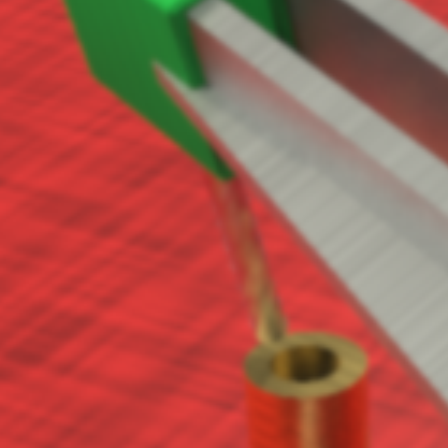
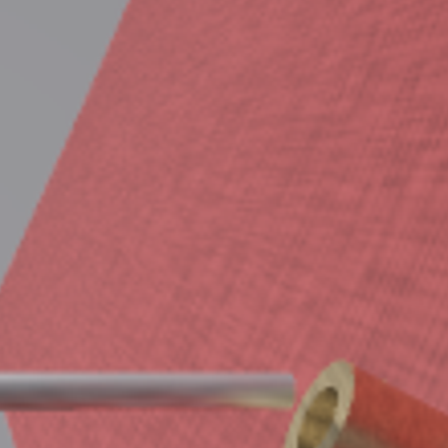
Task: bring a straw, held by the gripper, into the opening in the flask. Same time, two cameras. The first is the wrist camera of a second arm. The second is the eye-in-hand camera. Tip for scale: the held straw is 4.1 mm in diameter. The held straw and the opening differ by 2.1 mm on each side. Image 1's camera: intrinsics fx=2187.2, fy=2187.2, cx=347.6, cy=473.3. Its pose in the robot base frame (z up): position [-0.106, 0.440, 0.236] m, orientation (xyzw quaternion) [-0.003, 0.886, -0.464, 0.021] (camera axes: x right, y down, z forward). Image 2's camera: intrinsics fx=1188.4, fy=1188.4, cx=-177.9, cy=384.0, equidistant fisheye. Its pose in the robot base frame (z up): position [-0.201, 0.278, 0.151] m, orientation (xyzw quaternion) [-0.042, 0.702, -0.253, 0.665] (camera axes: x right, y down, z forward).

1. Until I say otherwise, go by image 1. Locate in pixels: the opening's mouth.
[305, 363]
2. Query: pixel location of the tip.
[270, 328]
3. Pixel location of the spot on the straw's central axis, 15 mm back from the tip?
[245, 250]
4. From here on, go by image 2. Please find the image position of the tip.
[288, 390]
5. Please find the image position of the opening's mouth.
[317, 421]
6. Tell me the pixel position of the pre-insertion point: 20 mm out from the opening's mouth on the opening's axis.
[158, 343]
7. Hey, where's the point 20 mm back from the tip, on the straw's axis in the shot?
[118, 391]
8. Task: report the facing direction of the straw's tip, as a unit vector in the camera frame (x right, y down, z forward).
[1.00, 0.00, 0.00]
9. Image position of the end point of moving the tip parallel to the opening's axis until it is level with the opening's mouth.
[307, 400]
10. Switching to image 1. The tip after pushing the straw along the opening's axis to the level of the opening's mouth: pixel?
[271, 347]
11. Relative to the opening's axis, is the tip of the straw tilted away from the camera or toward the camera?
away
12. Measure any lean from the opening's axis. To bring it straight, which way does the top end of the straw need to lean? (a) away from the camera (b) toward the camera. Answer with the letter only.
a
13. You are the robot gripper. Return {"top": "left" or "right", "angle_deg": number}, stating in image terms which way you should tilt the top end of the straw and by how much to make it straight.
{"top": "right", "angle_deg": 8}
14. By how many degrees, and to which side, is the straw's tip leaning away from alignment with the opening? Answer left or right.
8 degrees, right
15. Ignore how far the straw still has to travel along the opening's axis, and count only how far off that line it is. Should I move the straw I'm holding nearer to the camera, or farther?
I should move it nearer.
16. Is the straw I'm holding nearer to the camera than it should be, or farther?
It's farther than it should be.
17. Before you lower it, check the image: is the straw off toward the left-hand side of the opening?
Yes
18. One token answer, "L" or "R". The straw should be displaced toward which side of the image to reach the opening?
R
